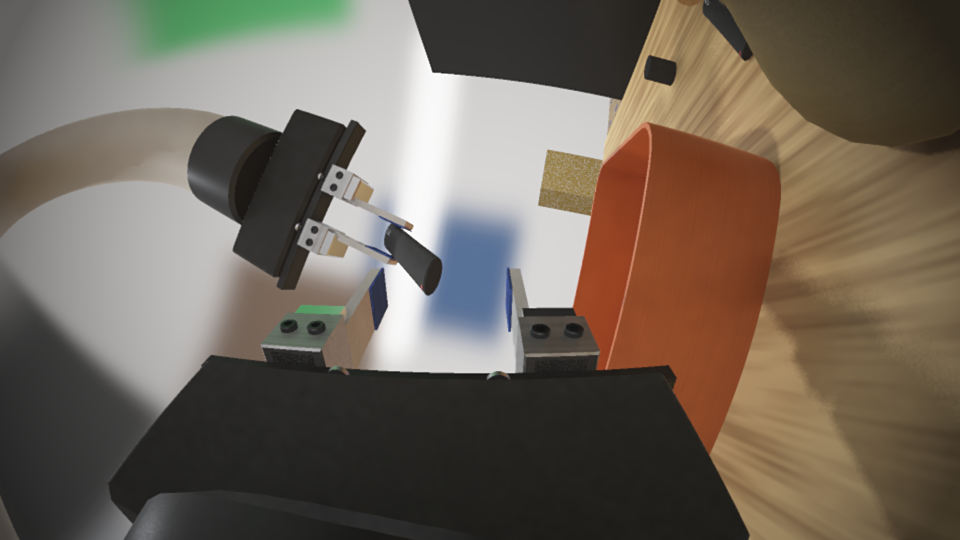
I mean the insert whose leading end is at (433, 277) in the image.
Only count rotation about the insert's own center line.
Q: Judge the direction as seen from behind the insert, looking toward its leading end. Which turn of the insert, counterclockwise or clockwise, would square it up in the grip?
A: Counterclockwise
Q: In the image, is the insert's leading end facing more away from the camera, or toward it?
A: Toward
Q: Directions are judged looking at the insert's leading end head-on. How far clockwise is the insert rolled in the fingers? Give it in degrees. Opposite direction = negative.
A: -11.4
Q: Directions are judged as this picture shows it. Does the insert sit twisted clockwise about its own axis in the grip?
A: No
